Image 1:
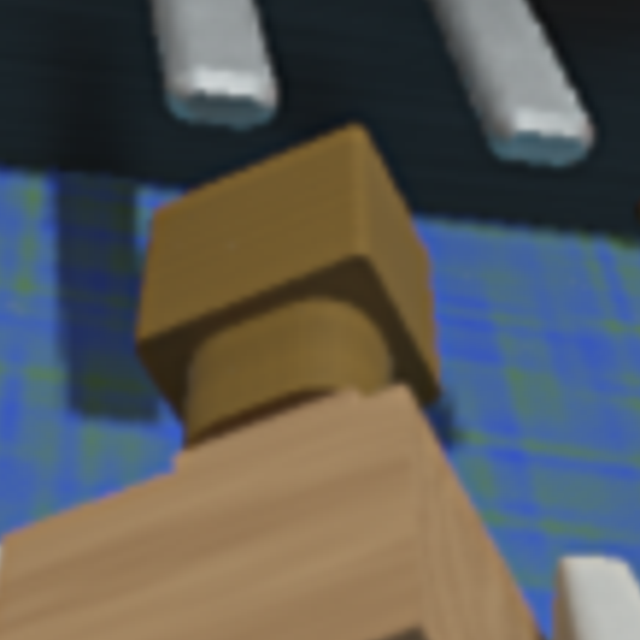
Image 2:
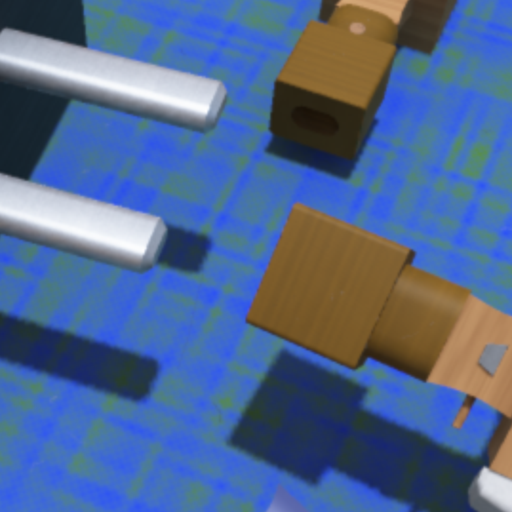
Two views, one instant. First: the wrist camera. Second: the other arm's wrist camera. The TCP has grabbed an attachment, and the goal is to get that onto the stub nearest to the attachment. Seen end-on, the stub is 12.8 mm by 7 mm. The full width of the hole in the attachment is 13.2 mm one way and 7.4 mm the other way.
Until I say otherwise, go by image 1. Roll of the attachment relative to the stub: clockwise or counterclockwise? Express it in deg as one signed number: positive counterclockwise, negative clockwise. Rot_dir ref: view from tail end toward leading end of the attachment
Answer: 39
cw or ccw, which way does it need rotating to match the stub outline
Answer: cw
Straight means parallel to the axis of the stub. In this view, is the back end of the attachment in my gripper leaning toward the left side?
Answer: Yes
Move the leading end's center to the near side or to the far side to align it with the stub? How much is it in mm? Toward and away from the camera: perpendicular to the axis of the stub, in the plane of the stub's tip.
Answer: Near side, 3 mm
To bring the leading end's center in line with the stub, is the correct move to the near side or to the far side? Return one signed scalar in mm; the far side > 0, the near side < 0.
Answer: -3
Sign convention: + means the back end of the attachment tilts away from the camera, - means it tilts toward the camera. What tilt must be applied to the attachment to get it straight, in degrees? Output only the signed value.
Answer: +4
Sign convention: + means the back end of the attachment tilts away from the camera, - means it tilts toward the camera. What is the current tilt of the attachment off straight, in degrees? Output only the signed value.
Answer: -4
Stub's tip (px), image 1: (224, 106)
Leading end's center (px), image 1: (291, 235)
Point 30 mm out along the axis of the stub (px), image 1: (257, 260)
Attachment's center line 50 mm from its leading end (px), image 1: (284, 570)
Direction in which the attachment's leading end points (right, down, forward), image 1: [0.02, -0.48, 0.88]
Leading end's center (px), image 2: (277, 264)
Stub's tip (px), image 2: (159, 248)
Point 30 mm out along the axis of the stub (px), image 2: (303, 288)
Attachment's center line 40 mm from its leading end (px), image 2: (466, 344)
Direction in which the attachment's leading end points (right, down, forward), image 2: [-0.87, -0.43, 0.22]
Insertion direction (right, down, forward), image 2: [-0.94, -0.30, 0.16]
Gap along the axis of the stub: 24 mm
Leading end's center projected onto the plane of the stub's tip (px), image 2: (167, 233)
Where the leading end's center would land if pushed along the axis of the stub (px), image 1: (262, 118)
